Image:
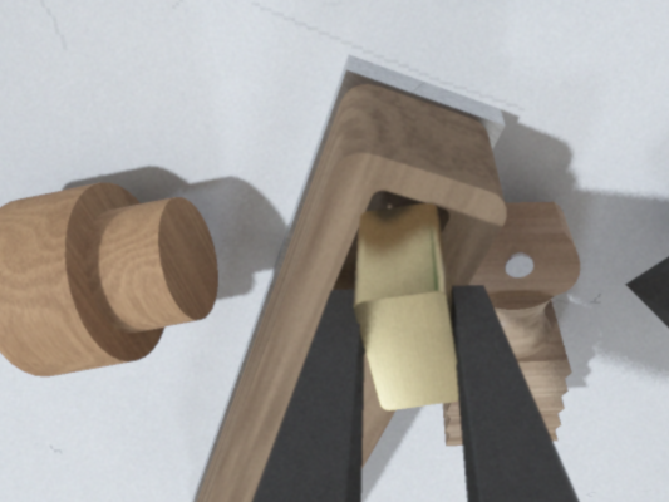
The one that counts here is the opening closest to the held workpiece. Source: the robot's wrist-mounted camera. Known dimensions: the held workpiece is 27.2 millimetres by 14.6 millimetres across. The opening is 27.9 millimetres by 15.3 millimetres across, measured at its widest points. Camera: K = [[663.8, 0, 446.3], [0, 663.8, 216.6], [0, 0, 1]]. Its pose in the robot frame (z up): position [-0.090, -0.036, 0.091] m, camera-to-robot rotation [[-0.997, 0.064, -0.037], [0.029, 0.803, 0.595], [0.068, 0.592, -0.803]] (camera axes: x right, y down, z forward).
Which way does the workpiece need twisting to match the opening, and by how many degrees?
Clockwise, 30°
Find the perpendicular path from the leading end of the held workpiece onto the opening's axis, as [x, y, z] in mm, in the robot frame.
[3.6, -2.0, 0.0]
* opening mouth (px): [389, 254]
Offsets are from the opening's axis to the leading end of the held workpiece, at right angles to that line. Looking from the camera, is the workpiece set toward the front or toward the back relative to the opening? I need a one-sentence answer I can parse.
It is set toward the back.
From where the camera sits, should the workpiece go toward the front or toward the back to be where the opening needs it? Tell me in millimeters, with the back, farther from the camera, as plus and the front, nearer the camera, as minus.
-1.8 mm
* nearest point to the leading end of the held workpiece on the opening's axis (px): [389, 256]
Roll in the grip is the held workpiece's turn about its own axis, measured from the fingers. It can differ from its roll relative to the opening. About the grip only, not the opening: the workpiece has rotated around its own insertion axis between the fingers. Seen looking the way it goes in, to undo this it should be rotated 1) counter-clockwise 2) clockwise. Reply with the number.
2
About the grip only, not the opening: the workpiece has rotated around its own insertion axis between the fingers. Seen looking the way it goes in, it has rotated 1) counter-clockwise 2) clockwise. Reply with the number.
1
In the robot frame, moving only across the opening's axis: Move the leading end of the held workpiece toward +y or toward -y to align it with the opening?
-y
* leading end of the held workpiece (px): [408, 262]
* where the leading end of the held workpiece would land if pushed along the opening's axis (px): [408, 261]
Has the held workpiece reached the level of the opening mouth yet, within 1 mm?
yes
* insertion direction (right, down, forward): [-0.07, -0.59, 0.80]
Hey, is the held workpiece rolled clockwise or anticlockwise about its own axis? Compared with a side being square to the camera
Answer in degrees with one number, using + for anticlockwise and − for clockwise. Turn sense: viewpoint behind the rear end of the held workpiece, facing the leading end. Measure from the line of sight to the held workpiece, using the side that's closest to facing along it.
+7
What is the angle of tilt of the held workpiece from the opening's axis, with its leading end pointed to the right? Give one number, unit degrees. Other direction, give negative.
0
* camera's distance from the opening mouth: 12.9 cm
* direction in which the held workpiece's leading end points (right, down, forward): [-0.07, -0.59, 0.80]
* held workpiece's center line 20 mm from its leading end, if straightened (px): [410, 338]
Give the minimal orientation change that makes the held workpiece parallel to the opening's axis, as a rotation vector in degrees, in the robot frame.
[0, 0, 0]
